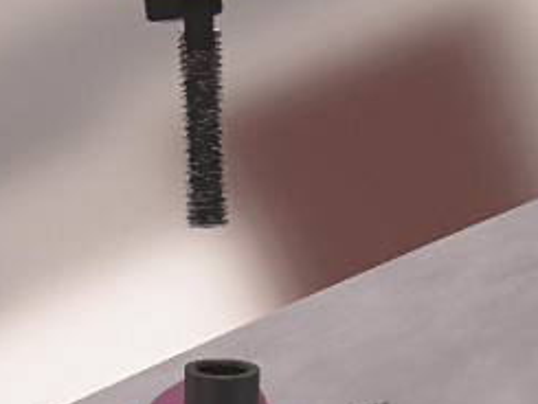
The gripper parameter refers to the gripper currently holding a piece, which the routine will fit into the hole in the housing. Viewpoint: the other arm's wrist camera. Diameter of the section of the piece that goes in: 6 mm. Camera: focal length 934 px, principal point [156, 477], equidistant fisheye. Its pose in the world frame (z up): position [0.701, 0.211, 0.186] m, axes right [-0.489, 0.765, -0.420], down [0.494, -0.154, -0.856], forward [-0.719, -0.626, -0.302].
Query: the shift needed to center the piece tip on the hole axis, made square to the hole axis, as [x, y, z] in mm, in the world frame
[-0.4, 2.0, -0.9]
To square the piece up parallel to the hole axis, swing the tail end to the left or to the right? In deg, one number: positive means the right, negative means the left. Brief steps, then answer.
Tip at [207, 226]
20 mm back along its center line: [201, 72]
If it were straight, that would be at [208, 72]
The difference has a component of 7.7 px to the left
At about 7.94 px/mm, that's 7.7 / 7.94 = 1.0 mm
Its tail end leans asin(1.0 / 20) = 3° that way, so its tip points to the right
Answer: 3
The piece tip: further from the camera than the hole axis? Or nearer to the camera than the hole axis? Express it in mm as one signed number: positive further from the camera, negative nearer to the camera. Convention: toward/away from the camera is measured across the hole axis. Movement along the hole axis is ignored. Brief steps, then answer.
Tip at [207, 226], hole at [222, 368]
Gap along the axis ≈ 18.9 mm
Pushed straight in, it lands at [205, 366]
Its miss has a component of 1.1 px further from the camera
Scale that way ≈ 1.94 px/mm
Offset = 1.1 / 1.94 = 0.6 mm
Answer: 0.6
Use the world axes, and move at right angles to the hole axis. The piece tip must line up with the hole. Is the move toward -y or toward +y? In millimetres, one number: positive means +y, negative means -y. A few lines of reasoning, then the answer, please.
Move to the right ≈ 2.2 mm, along [-0.43, 0.80, -0.42]
Move further from the camera ≈ -0.6 mm, along [-0.88, -0.47, 0.01]
y: 2.2 × 0.8 + -0.6 × -0.47 = 2.0 mm
Answer: 2.0
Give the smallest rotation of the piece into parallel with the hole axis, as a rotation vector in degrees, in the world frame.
[-3, 0, -1]
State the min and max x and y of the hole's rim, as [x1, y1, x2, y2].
[197, 361, 247, 374]
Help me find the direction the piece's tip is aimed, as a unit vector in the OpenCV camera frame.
[0.05, 0.94, 0.35]
